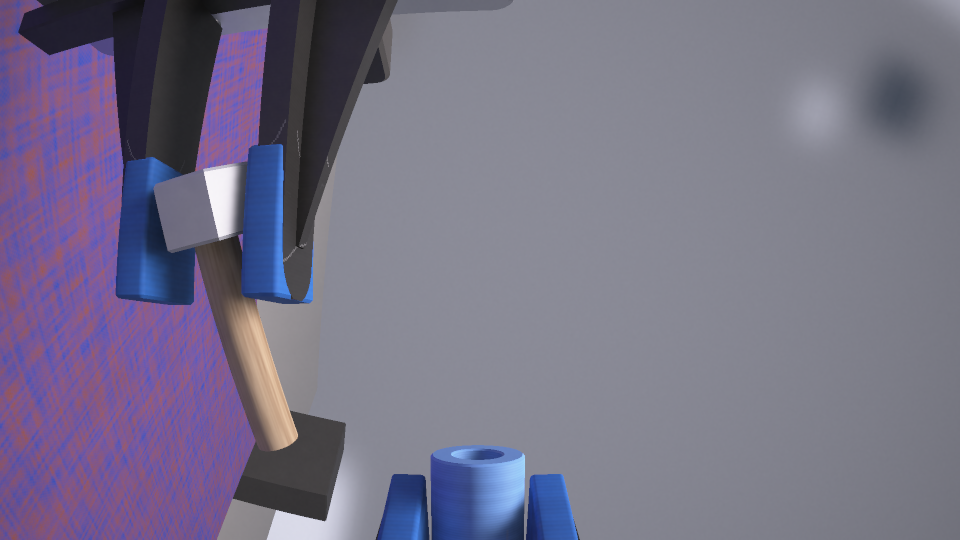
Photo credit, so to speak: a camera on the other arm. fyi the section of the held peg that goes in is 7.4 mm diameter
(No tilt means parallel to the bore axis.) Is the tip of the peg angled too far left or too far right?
Too far right

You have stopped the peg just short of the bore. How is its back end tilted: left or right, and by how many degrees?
Left, 15°

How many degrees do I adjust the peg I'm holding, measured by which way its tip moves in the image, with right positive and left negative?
-15°

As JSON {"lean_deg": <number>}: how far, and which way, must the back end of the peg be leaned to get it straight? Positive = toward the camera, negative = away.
{"lean_deg": -16}

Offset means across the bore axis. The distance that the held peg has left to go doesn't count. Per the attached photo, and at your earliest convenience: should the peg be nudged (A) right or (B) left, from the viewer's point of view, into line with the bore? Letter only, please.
A

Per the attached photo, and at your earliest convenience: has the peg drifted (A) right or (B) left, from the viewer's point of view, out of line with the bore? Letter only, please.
B
